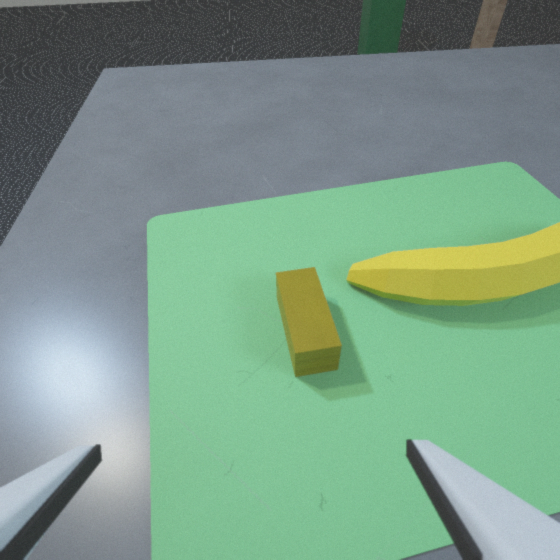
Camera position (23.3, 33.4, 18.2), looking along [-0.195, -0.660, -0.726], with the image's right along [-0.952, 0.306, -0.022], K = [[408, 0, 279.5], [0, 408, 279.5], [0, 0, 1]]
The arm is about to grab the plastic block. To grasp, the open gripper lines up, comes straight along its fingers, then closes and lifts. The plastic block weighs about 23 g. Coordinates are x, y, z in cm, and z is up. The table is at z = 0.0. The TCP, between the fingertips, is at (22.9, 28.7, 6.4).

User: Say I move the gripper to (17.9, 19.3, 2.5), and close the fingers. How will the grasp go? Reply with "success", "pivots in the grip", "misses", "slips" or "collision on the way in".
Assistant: misses

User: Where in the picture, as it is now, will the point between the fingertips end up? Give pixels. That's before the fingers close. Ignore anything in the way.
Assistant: (302, 278)

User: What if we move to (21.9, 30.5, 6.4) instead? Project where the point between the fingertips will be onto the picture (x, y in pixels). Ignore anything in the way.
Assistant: (305, 503)

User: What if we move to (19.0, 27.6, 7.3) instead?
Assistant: (362, 361)

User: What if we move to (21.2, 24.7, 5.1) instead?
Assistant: (270, 348)

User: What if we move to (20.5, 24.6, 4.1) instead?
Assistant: (285, 355)

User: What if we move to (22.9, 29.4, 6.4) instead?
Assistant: (259, 473)

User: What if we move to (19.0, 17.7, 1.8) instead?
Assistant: (274, 271)

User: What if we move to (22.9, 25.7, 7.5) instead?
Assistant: (225, 343)

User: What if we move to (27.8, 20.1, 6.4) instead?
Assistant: (79, 282)
